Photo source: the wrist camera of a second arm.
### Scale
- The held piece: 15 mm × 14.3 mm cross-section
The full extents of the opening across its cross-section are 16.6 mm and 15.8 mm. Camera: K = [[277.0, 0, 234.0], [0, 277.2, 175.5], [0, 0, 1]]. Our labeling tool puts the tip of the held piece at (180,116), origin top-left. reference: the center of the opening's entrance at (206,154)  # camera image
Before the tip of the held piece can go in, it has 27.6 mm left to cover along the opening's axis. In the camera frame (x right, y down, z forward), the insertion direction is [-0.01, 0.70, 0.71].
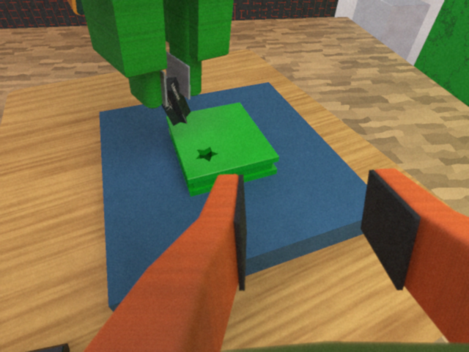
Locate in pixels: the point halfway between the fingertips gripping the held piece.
(167,94)

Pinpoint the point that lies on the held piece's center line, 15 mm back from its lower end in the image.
(172,102)

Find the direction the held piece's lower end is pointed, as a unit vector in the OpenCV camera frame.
[0.11, 0.38, 0.92]

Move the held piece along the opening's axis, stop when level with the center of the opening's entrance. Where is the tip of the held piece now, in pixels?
(185,149)

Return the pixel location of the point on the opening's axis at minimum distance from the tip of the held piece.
(203,121)

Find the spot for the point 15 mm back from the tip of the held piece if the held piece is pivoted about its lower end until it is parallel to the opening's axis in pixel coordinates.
(176,95)

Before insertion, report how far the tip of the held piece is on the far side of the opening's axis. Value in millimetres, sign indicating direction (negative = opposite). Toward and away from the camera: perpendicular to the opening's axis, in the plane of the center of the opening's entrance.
7.7

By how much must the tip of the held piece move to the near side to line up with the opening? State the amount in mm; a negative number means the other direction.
7.7

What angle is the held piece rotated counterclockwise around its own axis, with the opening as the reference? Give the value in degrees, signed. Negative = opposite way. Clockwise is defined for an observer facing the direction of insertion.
21

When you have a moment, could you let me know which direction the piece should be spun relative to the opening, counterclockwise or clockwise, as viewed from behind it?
Clockwise

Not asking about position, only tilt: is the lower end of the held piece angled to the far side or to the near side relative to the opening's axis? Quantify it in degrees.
far side, 21°

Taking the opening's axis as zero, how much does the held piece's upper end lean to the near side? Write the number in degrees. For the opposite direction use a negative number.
21

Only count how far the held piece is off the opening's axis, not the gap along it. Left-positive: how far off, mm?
14.5 mm

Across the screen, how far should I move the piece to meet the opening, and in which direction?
14.5 mm to the right

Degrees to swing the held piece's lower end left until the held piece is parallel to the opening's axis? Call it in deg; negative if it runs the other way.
10

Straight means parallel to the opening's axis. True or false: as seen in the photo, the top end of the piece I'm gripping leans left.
True
